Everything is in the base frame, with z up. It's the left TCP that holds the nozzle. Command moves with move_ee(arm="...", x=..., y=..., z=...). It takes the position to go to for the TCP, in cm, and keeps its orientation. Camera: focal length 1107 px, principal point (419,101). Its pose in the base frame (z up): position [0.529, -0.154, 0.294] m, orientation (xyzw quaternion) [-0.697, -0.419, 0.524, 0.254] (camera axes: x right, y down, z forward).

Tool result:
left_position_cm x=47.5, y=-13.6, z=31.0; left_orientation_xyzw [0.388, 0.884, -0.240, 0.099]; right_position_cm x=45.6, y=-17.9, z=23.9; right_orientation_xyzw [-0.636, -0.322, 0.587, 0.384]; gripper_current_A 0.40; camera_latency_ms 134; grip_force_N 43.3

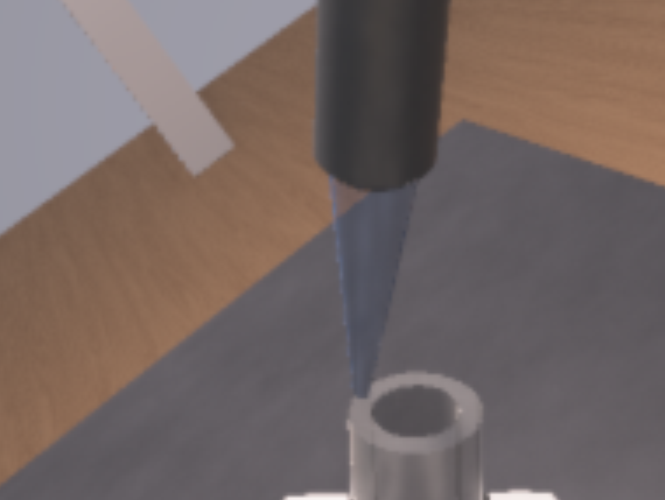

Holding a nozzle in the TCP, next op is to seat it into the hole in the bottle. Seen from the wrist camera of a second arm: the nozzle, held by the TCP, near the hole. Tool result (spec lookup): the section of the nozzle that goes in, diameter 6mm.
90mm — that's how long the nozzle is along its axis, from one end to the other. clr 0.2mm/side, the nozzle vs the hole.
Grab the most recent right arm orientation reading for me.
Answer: [-0.636, -0.322, 0.587, 0.384]
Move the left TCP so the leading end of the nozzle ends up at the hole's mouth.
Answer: move_ee(arm="left", x=47.7, y=-13.3, z=30.7)
